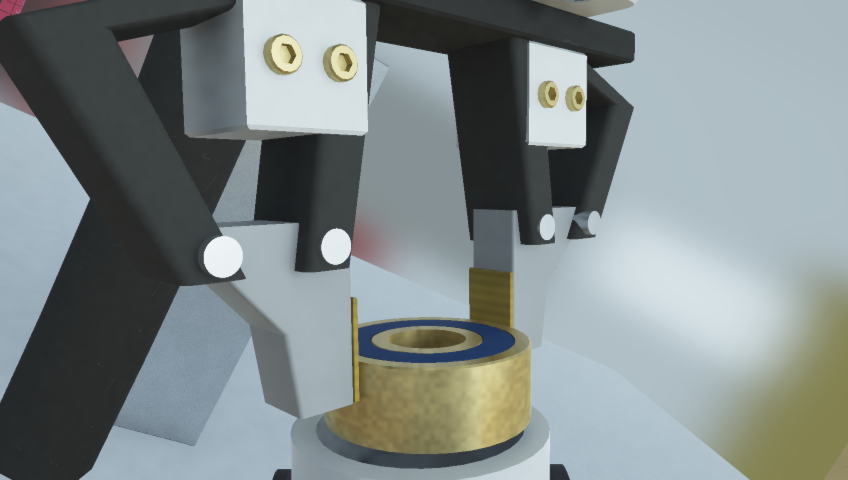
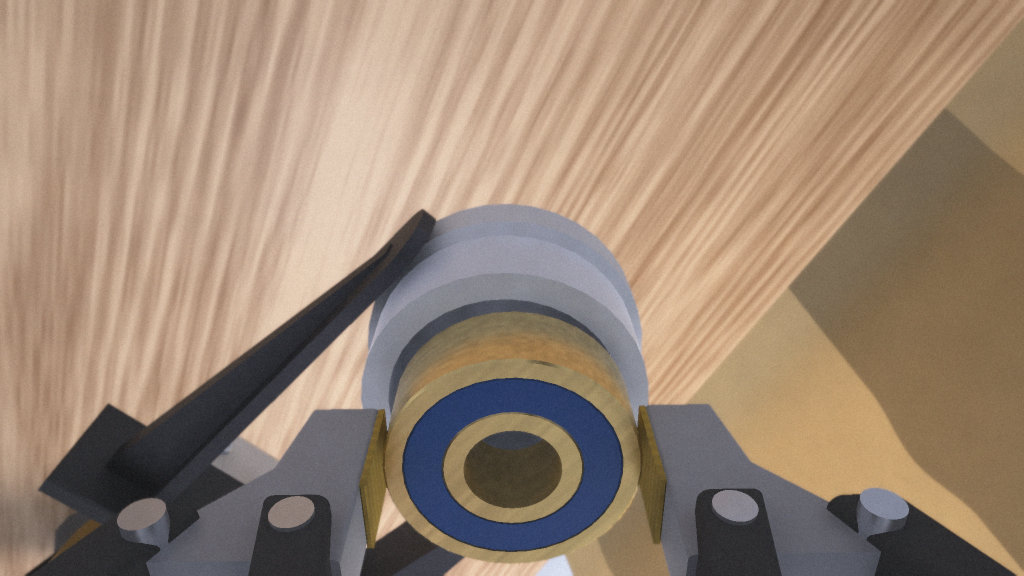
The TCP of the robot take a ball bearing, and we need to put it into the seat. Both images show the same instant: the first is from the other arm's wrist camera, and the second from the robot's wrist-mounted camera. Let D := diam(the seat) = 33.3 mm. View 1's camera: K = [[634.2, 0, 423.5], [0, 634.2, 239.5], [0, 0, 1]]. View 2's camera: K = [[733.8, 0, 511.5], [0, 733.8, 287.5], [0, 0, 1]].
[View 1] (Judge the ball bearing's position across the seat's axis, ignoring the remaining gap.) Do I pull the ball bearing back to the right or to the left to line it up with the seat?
left
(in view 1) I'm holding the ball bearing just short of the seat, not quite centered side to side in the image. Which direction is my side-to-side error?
Rightward.
